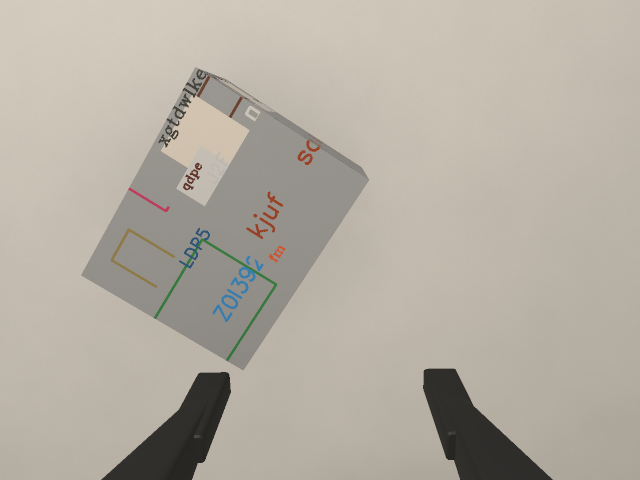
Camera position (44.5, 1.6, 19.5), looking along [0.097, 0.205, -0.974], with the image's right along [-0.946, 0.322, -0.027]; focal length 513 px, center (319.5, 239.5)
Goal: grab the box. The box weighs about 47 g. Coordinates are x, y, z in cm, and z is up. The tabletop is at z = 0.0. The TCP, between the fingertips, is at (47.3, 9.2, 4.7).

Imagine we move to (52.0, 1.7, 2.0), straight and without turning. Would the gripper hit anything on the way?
Yes.

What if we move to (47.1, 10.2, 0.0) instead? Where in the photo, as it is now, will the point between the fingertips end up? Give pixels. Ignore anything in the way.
(339, 344)

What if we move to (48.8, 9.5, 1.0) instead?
(291, 351)

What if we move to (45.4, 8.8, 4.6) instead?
(377, 352)

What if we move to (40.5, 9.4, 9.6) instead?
(629, 415)

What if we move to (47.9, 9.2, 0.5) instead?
(312, 333)

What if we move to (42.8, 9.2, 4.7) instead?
(463, 340)
